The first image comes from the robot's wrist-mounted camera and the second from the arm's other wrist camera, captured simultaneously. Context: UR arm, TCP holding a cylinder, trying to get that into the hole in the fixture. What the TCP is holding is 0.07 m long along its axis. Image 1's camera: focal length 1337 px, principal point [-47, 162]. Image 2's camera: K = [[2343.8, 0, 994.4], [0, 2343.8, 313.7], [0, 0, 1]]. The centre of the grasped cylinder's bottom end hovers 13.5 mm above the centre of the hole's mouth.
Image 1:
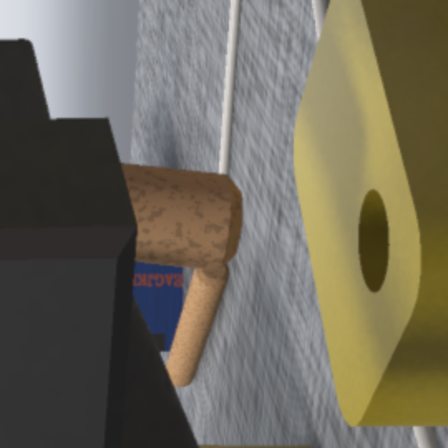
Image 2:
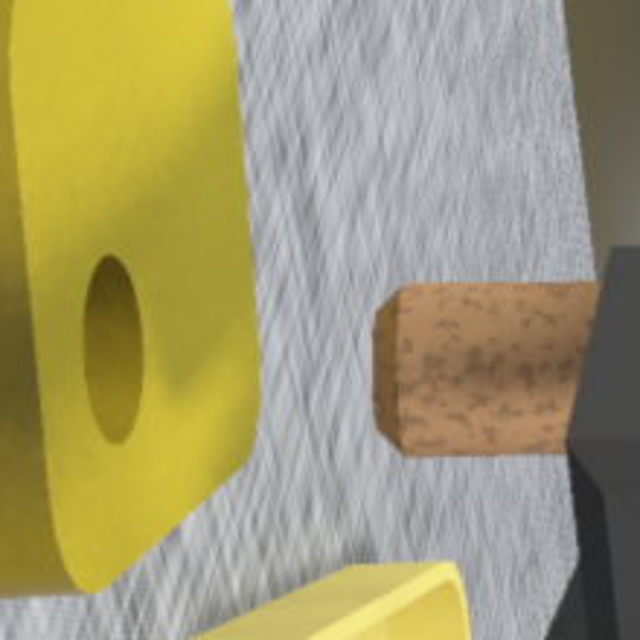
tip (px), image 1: [236, 224]
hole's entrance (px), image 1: [373, 240]
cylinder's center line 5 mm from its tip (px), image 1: [184, 218]
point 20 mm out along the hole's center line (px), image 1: [167, 240]
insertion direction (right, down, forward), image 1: [1.00, 0.00, -0.01]
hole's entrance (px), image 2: [114, 350]
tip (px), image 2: [377, 370]
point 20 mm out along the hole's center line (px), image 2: [496, 335]
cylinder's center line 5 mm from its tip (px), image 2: [473, 369]
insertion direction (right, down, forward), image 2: [-1.00, 0.04, -0.06]
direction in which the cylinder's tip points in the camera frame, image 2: [-0.99, 0.01, -0.16]
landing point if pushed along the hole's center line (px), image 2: [121, 380]
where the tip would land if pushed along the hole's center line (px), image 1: [376, 224]
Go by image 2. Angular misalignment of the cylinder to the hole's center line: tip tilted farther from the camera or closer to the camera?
closer
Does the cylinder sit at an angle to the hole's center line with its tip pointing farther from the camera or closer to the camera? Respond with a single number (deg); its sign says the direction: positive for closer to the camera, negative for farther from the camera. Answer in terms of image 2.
6
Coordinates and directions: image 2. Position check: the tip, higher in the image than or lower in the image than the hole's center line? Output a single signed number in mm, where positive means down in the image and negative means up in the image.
1.7
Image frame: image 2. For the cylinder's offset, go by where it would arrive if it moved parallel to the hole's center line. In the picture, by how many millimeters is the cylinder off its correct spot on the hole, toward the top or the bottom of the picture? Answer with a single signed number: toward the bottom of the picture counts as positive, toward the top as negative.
+1.7 mm
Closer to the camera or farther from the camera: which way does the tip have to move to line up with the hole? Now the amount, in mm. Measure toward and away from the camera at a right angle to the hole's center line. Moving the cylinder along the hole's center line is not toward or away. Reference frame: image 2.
closer, 1.0 mm
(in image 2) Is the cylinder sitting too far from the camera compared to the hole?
Yes
